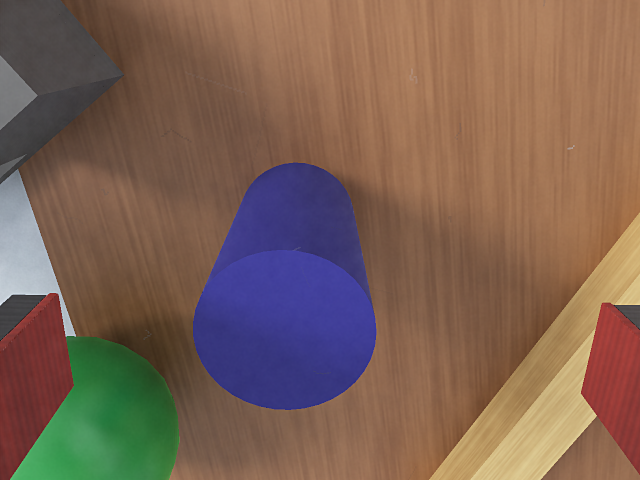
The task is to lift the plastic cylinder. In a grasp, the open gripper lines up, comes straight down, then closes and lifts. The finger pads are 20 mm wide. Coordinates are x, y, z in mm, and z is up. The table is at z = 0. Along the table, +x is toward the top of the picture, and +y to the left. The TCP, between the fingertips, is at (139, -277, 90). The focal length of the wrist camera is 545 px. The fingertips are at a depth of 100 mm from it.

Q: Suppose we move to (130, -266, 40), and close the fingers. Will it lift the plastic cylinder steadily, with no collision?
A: Yes
